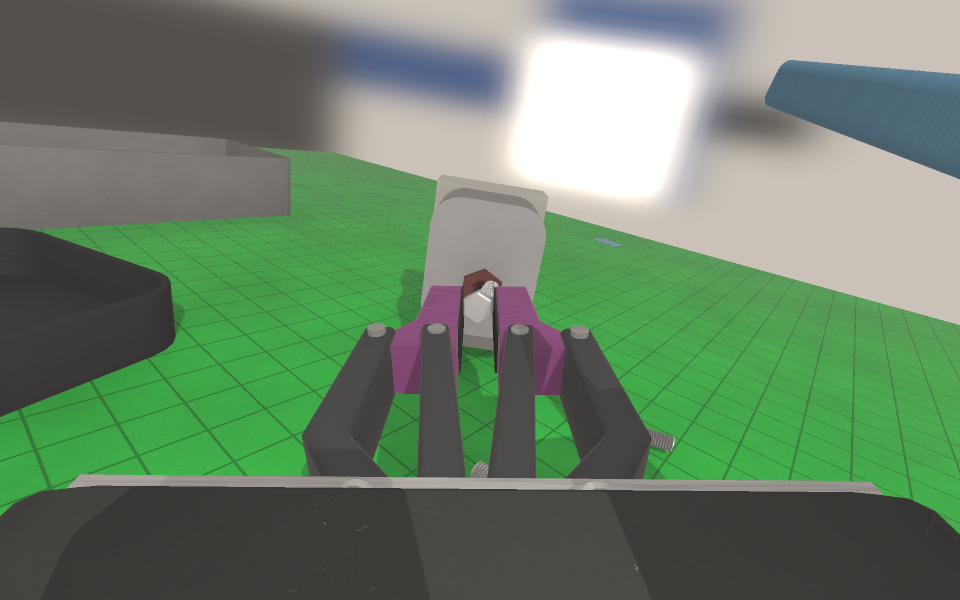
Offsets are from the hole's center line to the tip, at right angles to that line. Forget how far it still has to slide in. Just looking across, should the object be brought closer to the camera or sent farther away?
farther away
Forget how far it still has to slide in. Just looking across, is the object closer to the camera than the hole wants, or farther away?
closer
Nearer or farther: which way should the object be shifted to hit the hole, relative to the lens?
Farther
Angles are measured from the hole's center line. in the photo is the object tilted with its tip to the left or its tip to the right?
right
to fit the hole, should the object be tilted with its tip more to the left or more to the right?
left
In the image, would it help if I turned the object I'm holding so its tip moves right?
No
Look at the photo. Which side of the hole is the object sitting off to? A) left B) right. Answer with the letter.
B
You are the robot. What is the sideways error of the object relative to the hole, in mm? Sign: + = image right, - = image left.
+3.9 mm
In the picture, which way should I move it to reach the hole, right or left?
left
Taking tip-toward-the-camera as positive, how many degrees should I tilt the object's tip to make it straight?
7.5 degrees
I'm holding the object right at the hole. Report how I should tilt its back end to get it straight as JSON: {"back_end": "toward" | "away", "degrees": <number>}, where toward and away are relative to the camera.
{"back_end": "away", "degrees": 7.5}
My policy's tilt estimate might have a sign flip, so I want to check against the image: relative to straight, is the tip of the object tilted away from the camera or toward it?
The tip is tilted away from the camera.
